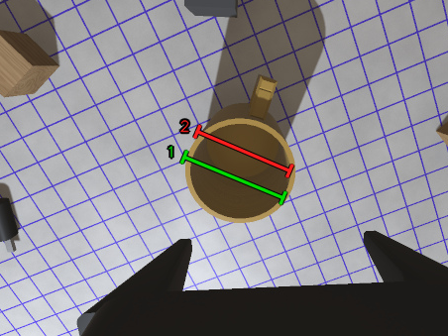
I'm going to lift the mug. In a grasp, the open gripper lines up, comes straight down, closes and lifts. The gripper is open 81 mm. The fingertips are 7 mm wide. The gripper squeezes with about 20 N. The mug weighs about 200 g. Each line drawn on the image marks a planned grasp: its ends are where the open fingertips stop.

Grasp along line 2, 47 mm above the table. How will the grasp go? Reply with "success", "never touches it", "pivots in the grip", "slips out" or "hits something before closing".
success
